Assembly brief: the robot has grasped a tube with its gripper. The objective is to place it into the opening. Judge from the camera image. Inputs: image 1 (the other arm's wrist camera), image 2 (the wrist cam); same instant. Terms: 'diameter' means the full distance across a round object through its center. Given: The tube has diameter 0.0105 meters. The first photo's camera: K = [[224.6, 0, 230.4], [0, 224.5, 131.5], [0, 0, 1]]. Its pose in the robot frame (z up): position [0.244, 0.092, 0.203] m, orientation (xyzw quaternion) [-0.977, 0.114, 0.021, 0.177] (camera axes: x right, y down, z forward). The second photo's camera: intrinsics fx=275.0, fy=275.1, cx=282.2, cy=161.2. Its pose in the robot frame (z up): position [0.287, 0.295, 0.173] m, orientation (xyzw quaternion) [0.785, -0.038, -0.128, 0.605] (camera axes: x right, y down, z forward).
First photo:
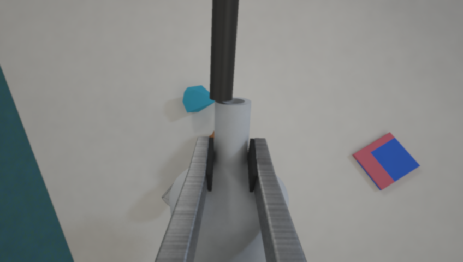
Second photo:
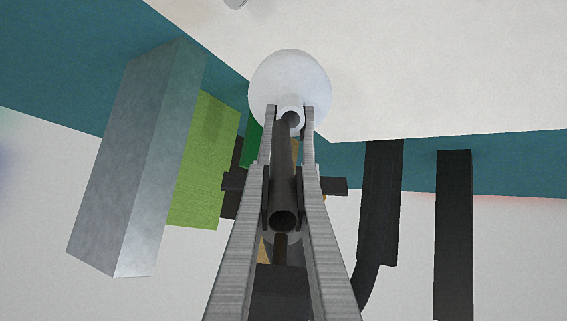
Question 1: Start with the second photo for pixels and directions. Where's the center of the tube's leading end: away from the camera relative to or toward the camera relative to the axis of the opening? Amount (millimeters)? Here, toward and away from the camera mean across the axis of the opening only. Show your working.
The second photo: tip at (280, 127), opening at (290, 119)
The first photo: tip at (220, 98), opening at (232, 100)
Let g be the gap along the axis, d the offset away from the second photo's camera, and s the offset to the right in the second photo
s ≈ -5.8 mm
In the second photo it looks 4.3 mm out along the axis: 0.33 g + 0.94 d + 0.05 s = 4.3
In the first photo it looks 0.7 mm out along the axis: 0.97 g - 0.23 d + 0.01 s = 0.7
Solving: g = 1.8 mm, d = 4.3 mm
Answer: 4.3 mm away

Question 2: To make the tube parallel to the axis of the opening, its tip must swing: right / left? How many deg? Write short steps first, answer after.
Tip at (280, 127)
50 mm back along its center line: (281, 167)
If it were straight, that would be at (278, 166)
The difference has a component of 3.2 px right
At about 2.22 px/mm, that's 3.2 / 2.22 = 1.4 mm
Its tail end leans asin(1.4 / 50) = 2° that way, so its tip points left
Answer: 2° right
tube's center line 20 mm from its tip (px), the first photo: (223, 52)
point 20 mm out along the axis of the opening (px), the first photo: (234, 56)
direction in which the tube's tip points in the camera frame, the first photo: [-0.06, 0.93, 0.37]
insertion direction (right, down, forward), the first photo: [-0.03, 0.93, 0.36]
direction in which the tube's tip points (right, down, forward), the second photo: [-0.01, -0.47, 0.88]
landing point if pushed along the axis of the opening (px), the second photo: (280, 126)
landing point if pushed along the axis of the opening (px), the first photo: (220, 102)

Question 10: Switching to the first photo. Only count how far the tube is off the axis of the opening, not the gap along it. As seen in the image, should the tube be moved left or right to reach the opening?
Right

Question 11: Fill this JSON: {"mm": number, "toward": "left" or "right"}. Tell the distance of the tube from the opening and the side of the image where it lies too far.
{"mm": 5.7, "toward": "left"}
